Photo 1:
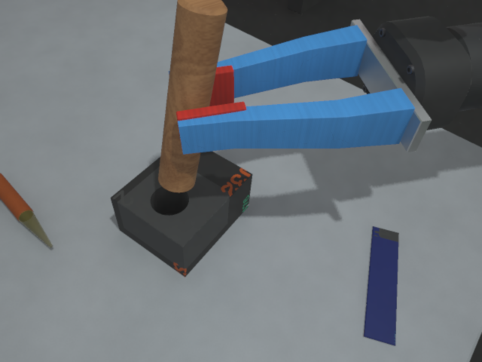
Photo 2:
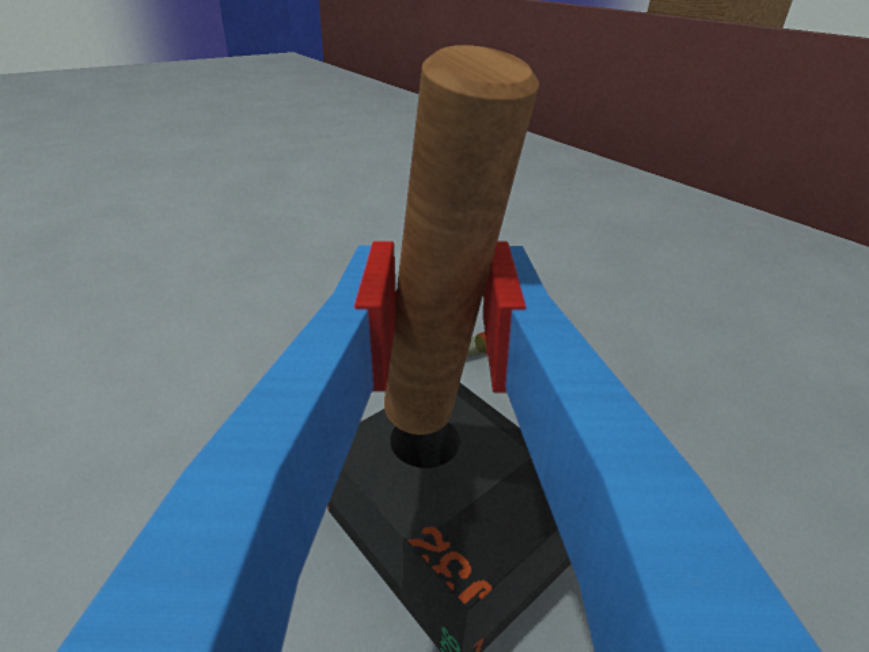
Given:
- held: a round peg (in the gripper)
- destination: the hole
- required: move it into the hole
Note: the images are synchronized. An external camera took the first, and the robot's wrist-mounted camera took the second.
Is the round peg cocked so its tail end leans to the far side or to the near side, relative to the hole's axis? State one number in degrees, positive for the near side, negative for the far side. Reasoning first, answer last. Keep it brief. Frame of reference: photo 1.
If it were straight, the round peg would be seen about 40° from end-on
It's seen about 47° from end-on
Its tail end leans 47 - 40 = 7° to the far side, so its tip points to the near side
Answer: -7
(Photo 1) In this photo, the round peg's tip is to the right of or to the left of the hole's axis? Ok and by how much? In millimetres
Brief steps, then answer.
Tip at [176, 181], hole at [169, 199]
Gap along the axis ≈ 20.8 mm
Pushed straight in, it lands at [178, 202]
Its miss has a component of 8.1 px right
Scale that way ≈ 1.52 px/mm
Offset = 8.1 / 1.52 = 5.3 mm
Answer: 5.3 mm right
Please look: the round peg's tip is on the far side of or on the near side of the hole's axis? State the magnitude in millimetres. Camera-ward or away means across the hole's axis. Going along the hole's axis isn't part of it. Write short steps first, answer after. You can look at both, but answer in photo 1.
Photo 1: tip at [176, 181], hole at [169, 199]
Photo 2: tip at [417, 408], hole at [425, 440]
Let g be the gap along the axis, d the offset away from photo 1's camera, and s the offset to the right in photo 1
s ≈ 5.3 mm
In photo 1 it looks 10.6 mm out along the axis: 0.62 g + 0.79 d - 0.01 s = 10.6
In photo 2 it looks -2.9 mm across the axis (right is positive): 1.0 d - 0.04 s = -2.9
Solving: g = 20.6 mm, d = -2.7 mm
Answer: 2.7 mm to the near side
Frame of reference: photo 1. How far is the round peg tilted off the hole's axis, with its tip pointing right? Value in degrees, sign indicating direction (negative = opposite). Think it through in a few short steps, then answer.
Tip at [176, 181]
50 mm back along its center line: [186, 115]
If it were straight, that would be at [171, 121]
The difference has a component of 15.6 px right
At about 1.86 px/mm, that's 15.6 / 1.86 = 8.4 mm
Its tail end leans asin(8.4 / 50) = 10° that way, so its tip points left
Answer: -10
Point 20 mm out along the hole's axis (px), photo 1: [167, 180]
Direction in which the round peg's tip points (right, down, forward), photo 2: [-0.12, 0.71, 0.69]
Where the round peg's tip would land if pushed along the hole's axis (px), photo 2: [416, 450]
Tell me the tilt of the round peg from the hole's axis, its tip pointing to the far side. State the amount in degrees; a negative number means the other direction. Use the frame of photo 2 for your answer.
10
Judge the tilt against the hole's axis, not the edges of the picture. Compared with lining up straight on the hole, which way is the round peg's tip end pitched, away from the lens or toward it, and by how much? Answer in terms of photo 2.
Away from the lens, 10°
